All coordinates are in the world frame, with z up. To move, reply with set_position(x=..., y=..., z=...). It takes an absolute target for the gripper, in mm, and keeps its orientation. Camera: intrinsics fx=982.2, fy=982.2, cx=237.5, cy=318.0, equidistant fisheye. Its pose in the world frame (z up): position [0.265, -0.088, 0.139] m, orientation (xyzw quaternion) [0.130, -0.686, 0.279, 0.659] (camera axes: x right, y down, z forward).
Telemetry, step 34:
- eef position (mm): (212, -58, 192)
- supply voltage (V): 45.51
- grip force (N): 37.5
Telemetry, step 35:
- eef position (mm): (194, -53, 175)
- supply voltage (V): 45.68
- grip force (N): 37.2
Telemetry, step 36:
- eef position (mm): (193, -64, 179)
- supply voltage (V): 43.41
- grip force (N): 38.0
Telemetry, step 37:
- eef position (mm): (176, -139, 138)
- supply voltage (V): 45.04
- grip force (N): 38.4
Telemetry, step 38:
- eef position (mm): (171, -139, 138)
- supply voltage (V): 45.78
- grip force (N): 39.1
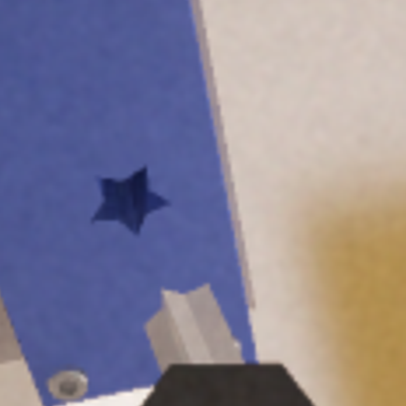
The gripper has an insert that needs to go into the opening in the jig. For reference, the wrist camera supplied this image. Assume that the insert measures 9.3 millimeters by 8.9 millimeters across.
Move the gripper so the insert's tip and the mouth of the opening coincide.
set_position(x=168, y=-161, z=134)

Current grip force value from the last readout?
39.1 N
